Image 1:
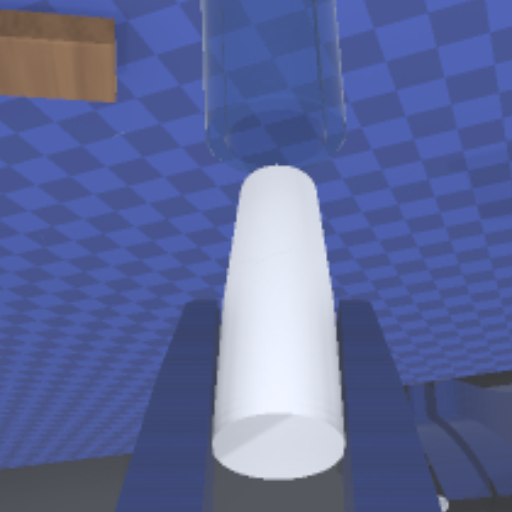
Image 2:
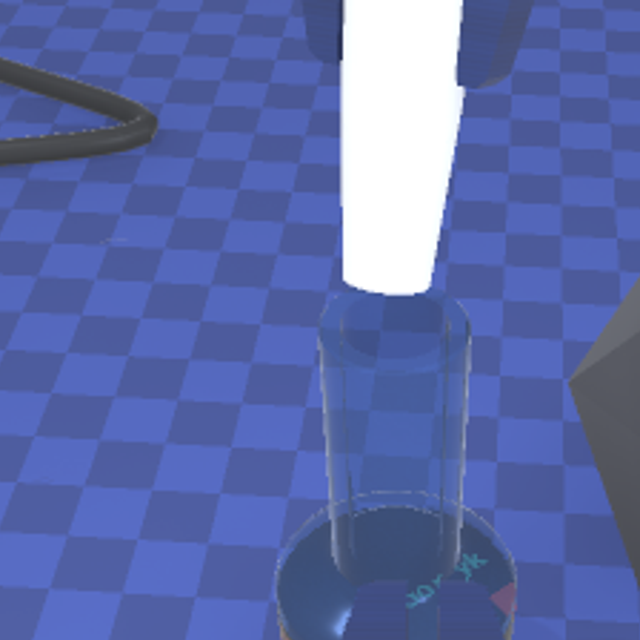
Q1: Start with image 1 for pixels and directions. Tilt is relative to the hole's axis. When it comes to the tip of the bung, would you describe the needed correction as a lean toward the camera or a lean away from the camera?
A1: Toward

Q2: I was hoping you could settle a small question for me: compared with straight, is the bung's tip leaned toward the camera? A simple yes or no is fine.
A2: No

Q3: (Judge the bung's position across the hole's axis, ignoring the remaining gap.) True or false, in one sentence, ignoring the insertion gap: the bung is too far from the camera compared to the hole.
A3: True, it is too far from the camera.

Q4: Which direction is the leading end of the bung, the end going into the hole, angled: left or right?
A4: right

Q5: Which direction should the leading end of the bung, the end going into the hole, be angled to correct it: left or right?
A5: left

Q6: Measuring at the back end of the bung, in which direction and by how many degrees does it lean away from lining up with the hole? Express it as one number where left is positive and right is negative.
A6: +2°
